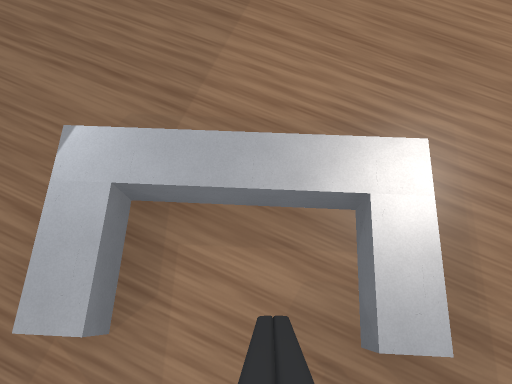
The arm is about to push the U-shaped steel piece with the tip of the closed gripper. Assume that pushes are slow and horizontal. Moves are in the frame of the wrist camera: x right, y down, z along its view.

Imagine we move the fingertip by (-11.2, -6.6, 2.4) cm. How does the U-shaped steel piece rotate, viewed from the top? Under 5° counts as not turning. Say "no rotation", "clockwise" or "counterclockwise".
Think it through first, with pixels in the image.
The push goes from (272, 326) to (32, 166).
In the image, it goes mostly left.
The center of mass is at (240, 208).
The push's line passes below the center of mass.
Pushing left, below the center of mass, turns it clockwise.
Answer: clockwise

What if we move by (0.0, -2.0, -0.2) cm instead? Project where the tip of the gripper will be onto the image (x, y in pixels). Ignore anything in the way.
(272, 278)

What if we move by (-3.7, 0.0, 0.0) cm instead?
(179, 326)
